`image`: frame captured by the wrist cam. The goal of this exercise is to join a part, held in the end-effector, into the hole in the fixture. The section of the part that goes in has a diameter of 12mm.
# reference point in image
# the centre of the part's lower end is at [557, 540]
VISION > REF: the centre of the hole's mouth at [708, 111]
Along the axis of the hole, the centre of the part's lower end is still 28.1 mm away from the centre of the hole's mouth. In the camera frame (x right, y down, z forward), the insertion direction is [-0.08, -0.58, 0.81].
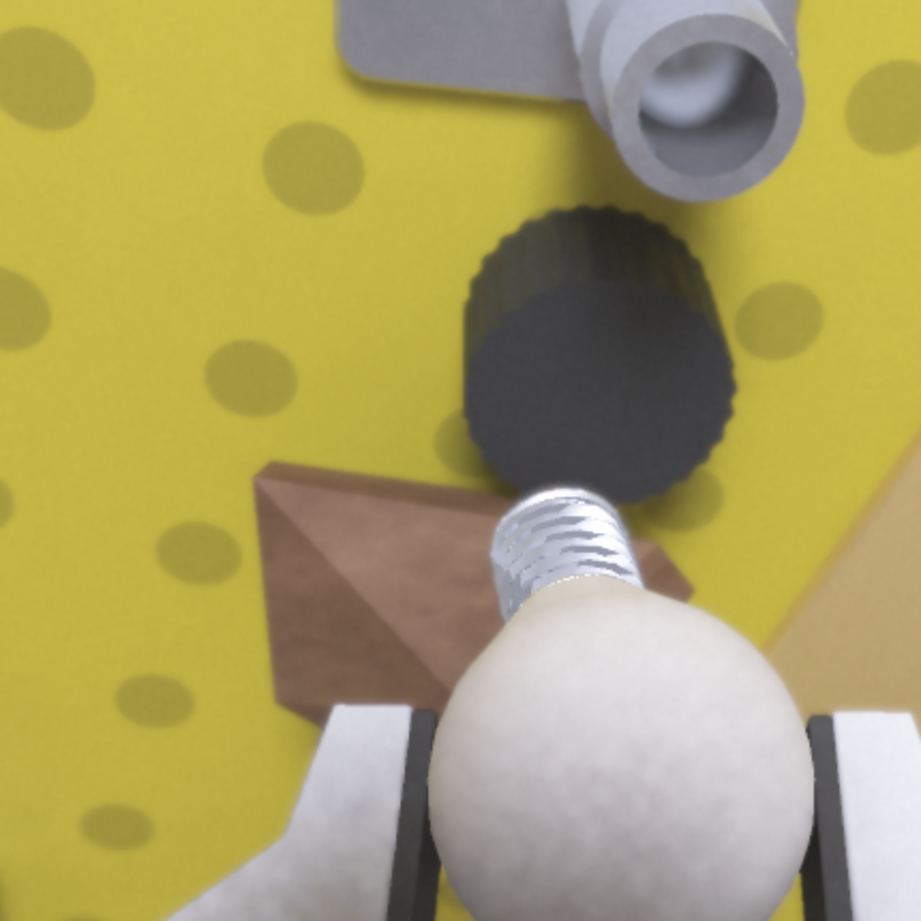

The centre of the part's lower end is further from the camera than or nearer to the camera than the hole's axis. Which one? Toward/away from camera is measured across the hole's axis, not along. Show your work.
Leading end at [557, 540], hole at [708, 111]
Gap along the axis ≈ 28.1 mm
Pushed straight in, it lands at [543, 368]
Its miss has a component of 217.6 px further from the camera
Scale that way ≈ 9.21 px/mm
Offset = 217.6 / 9.21 = 23.6 mm
So: Further
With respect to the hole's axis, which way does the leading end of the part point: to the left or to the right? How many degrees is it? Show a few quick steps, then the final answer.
Leading end at [557, 540]
30 mm back along its center line: [628, 812]
If it were straight, that would be at [580, 820]
The difference has a component of 47.6 px to the right
At about 14.68 px/mm, that's 47.6 / 14.68 = 3.2 mm
Its rear end leans asin(3.2 / 30) = 6° that way, so its leading end points to the left
So: 6° left
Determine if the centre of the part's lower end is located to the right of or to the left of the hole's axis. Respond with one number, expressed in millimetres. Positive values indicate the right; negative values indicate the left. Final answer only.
-20.7
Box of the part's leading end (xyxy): [491, 486, 623, 591]
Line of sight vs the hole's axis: 23°
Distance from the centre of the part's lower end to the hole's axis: 31.4 mm
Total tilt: 6°
